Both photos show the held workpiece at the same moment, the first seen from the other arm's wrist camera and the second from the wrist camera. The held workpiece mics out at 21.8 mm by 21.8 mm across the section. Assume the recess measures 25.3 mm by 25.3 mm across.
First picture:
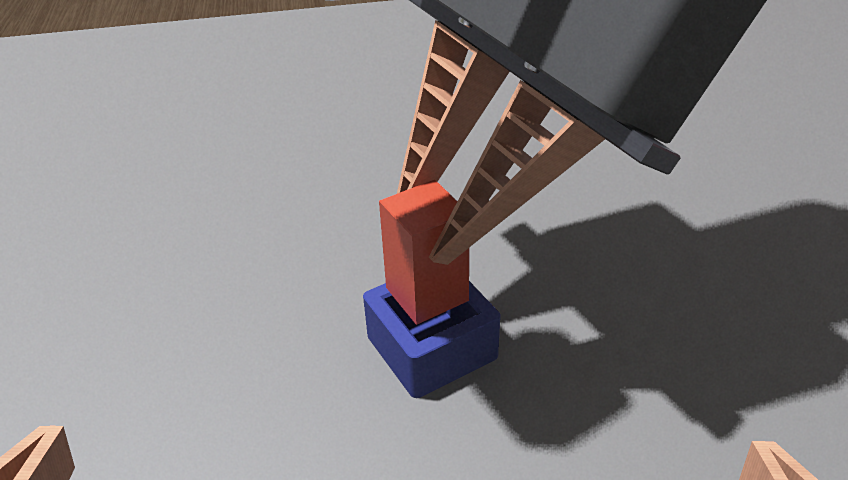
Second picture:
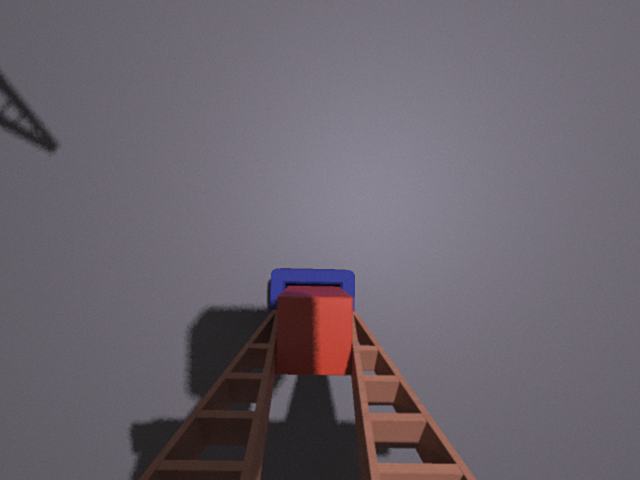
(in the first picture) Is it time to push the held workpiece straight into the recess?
Yes. It's lined up and straight, so slide it straight in.
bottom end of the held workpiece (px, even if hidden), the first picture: x=427, y=294
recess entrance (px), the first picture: x=430, y=304
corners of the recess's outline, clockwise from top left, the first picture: x=383, y=296, x=441, y=271, x=478, y=312, x=418, y=340
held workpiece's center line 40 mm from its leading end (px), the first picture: x=424, y=208
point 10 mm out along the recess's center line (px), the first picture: x=429, y=284
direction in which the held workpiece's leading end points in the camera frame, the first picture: [0.03, 0.76, 0.65]
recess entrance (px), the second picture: x=312, y=312
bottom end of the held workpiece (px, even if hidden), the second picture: x=313, y=311
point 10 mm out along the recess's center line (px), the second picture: x=312, y=316
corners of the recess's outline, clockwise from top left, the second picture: x=284, y=283, x=340, y=284, x=339, y=341, x=282, y=340
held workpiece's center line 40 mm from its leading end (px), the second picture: x=314, y=334
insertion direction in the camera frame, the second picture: [-0.03, 0.09, 1.00]
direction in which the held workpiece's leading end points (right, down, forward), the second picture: [-0.03, 0.09, 1.00]
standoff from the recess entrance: 4.9 mm
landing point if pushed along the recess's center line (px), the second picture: x=313, y=310
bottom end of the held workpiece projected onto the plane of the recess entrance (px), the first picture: x=427, y=304
